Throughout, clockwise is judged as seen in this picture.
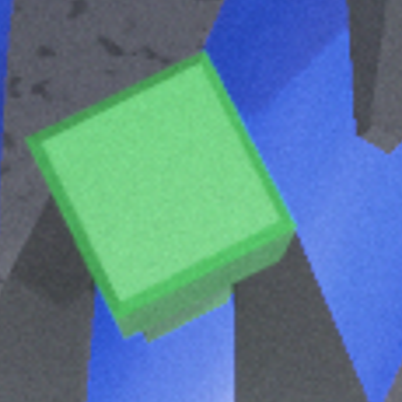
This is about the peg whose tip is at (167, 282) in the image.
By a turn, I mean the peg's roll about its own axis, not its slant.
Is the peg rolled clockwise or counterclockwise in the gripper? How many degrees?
counterclockwise, 28°
